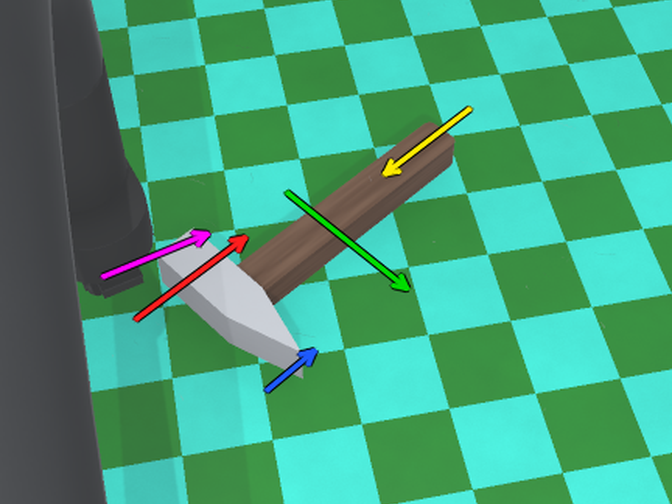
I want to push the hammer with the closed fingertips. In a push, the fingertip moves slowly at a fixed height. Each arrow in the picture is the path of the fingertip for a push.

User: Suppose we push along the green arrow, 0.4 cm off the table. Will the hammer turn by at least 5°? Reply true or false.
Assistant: true
